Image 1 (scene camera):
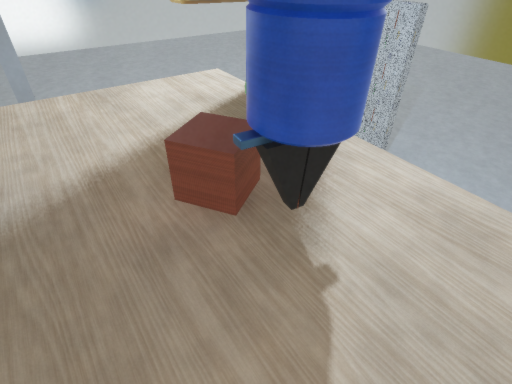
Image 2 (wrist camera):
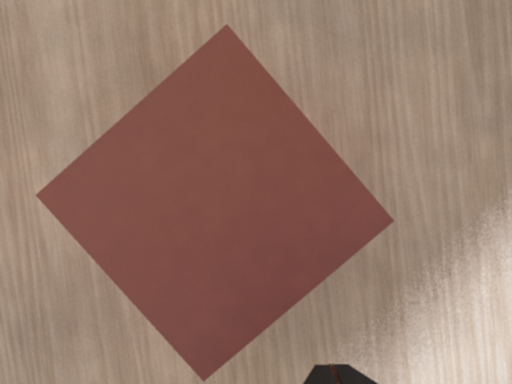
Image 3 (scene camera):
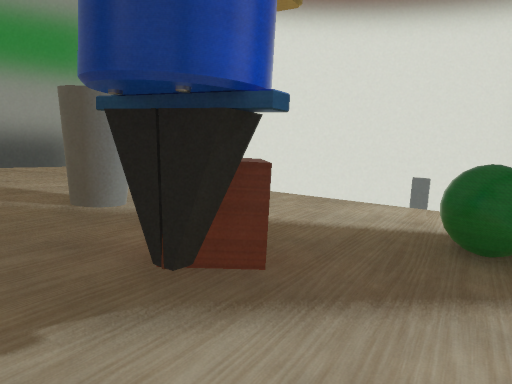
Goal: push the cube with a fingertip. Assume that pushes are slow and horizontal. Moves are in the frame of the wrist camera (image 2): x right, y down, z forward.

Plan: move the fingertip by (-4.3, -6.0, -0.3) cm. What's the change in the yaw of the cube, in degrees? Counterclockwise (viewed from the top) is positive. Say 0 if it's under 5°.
-40
